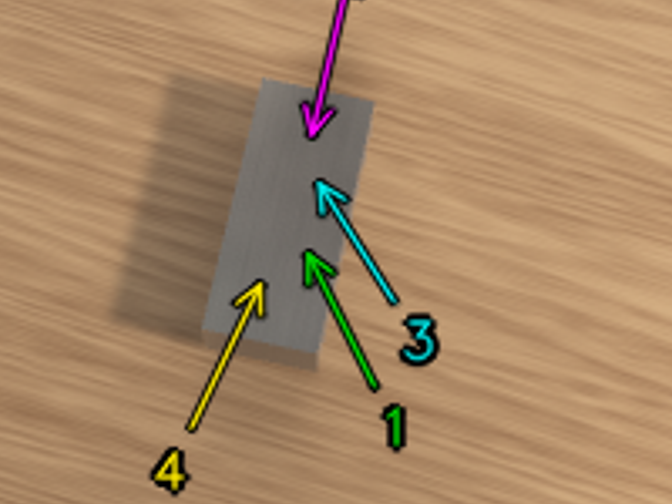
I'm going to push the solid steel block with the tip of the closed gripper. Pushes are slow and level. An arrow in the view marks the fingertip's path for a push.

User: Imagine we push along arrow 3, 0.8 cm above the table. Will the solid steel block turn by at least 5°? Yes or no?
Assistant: Yes
